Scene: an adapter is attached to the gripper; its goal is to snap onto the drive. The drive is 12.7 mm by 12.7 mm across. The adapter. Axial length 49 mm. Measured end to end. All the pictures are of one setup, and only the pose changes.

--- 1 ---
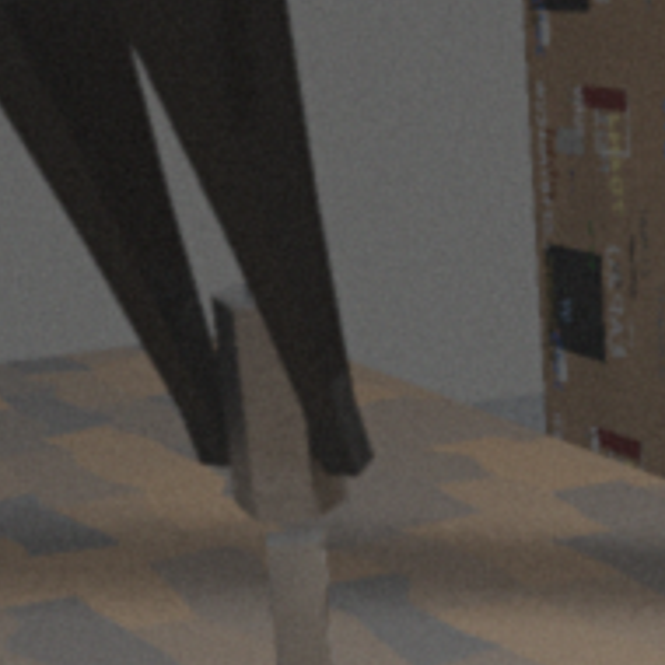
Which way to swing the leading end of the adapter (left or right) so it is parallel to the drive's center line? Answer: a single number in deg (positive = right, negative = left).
-0.6
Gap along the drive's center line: 6.2 mm

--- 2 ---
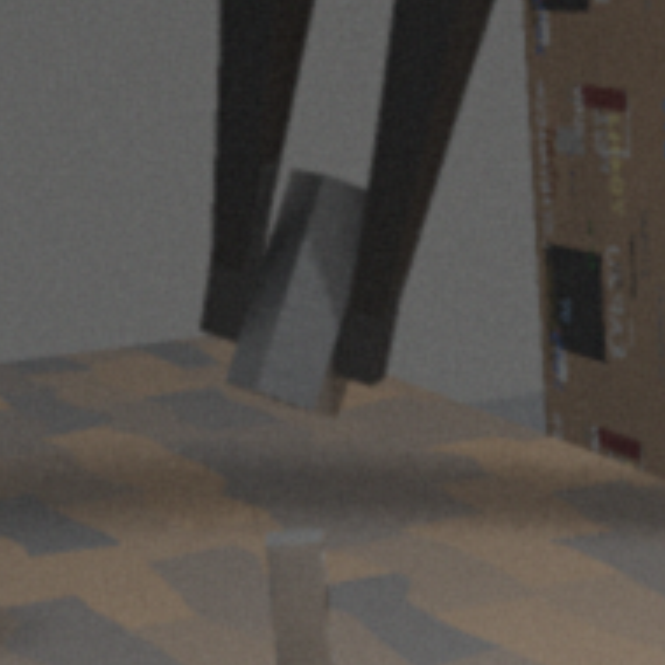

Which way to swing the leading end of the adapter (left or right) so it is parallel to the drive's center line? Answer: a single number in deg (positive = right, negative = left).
22.9
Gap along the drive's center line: 29.4 mm

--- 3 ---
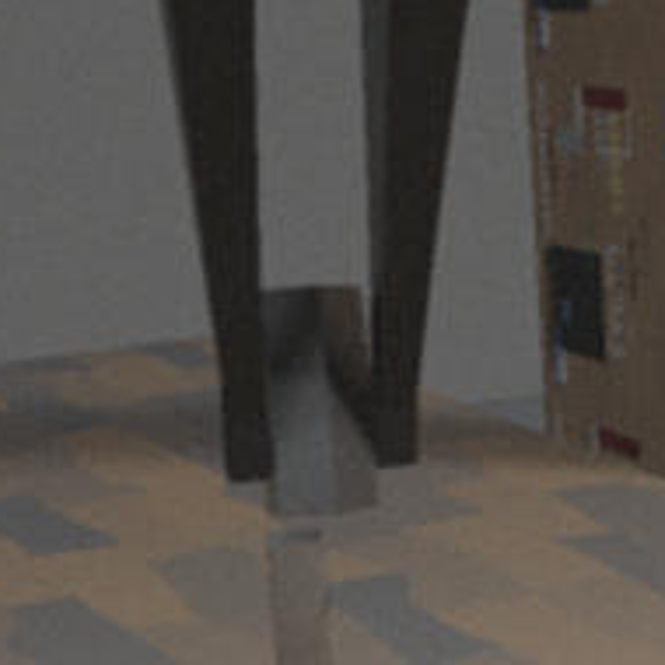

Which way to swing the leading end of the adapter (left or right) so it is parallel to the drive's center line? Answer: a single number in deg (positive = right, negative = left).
0.7
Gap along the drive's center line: 4.9 mm

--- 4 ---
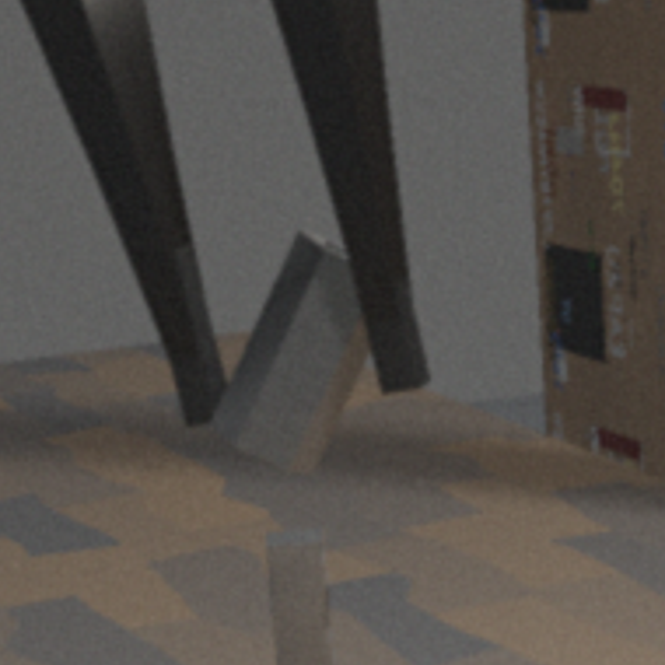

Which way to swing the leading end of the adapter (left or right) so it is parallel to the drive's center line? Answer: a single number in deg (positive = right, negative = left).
29.8
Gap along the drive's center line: 15.7 mm

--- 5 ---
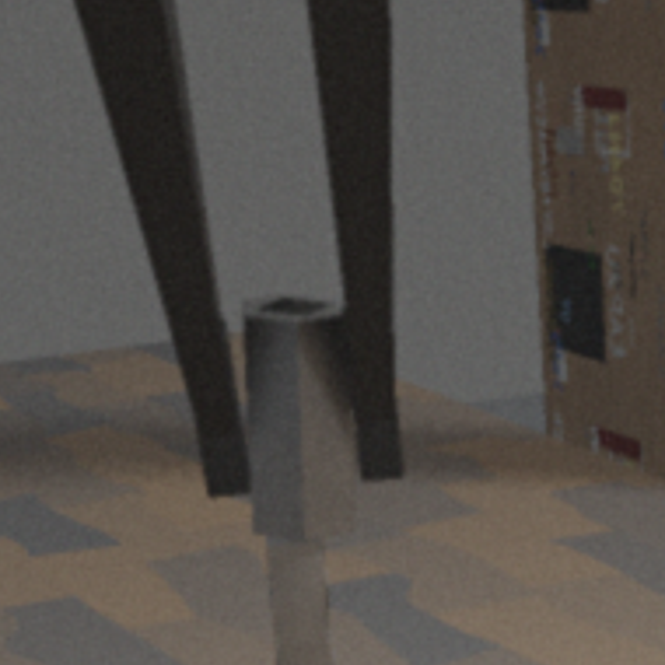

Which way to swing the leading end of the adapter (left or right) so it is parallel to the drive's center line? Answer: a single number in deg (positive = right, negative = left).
2.9
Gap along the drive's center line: 3.0 mm

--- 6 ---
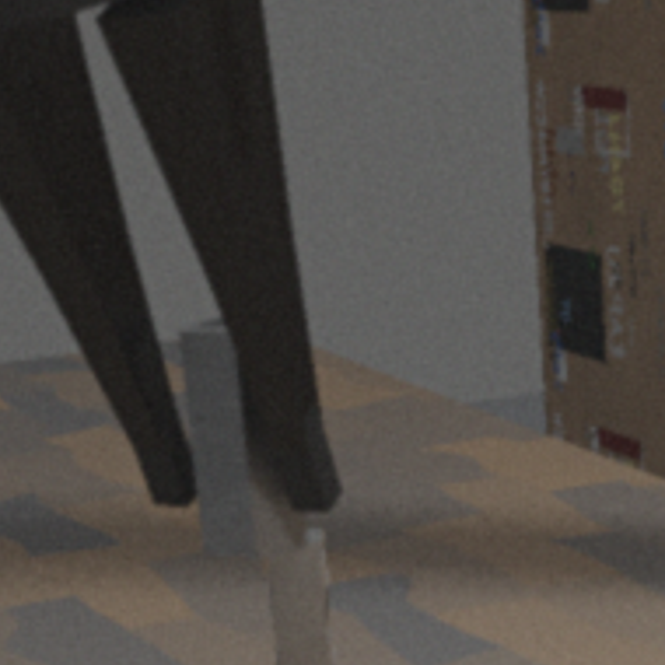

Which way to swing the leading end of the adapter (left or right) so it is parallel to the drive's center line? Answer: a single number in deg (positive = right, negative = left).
-0.4
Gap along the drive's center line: 0.8 mm

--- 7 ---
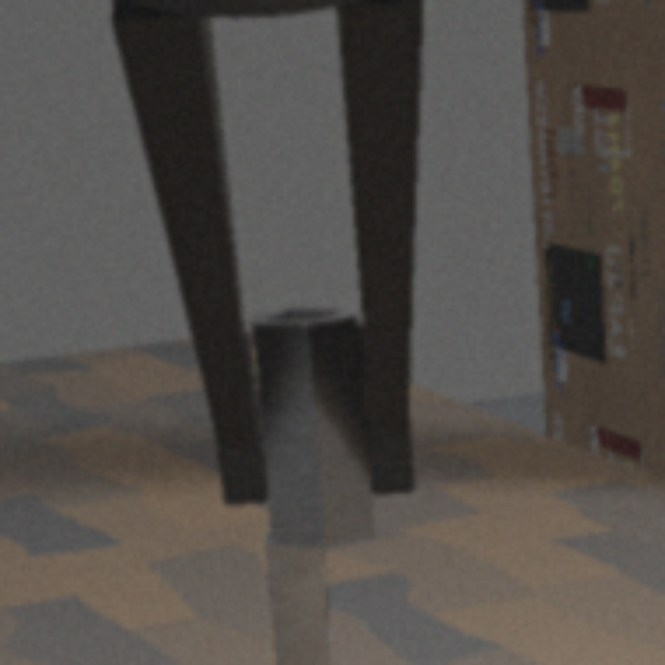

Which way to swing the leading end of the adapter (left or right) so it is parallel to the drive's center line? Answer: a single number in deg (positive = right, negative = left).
0.0
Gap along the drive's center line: 0.1 mm

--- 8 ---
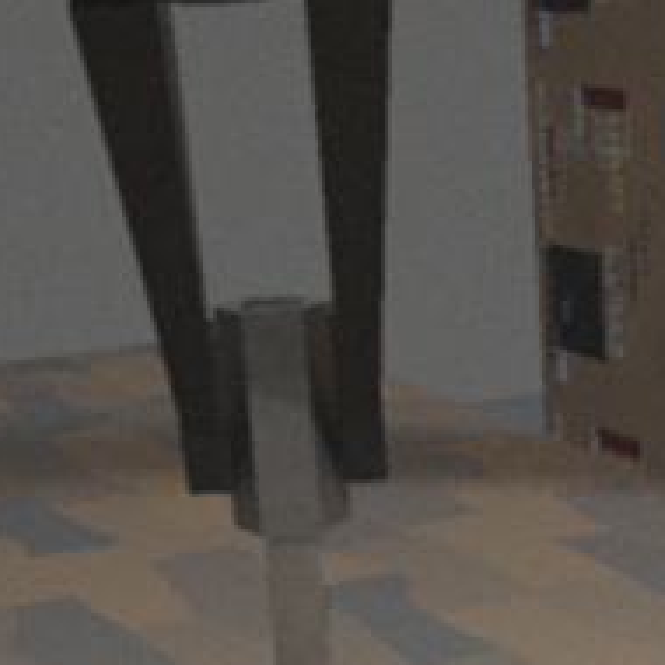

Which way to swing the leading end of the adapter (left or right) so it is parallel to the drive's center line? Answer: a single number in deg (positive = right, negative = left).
0.0
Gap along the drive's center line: 3.2 mm
